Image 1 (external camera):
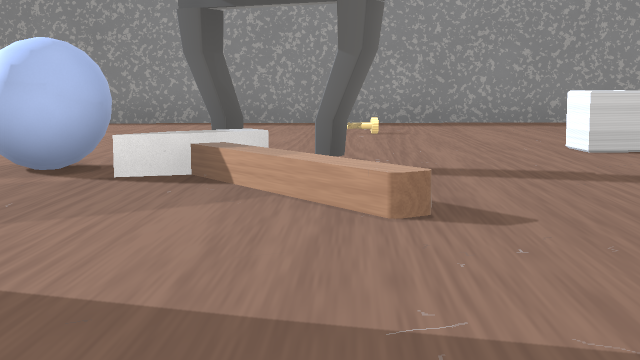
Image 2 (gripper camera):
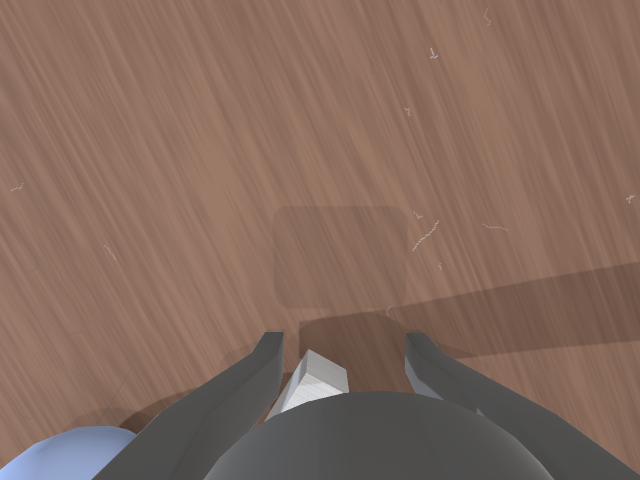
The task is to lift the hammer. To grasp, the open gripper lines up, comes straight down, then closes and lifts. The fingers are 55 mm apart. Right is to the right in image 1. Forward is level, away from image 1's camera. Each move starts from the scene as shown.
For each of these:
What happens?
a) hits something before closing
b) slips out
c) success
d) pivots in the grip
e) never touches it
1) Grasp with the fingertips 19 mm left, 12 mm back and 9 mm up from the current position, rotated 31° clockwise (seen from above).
c
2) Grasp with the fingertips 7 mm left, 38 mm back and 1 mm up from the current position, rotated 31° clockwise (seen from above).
a
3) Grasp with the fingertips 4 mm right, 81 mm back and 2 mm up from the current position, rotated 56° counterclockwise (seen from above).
c
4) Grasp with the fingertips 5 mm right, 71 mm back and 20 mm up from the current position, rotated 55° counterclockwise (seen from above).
e
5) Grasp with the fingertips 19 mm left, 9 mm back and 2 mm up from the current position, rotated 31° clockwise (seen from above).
c
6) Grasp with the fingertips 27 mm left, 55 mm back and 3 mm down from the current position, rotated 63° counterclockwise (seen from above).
c
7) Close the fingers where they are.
b
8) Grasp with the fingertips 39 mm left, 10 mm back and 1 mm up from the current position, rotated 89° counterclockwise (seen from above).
a
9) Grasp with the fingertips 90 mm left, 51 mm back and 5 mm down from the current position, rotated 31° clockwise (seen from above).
a
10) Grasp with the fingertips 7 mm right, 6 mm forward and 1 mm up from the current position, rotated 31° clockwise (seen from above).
e
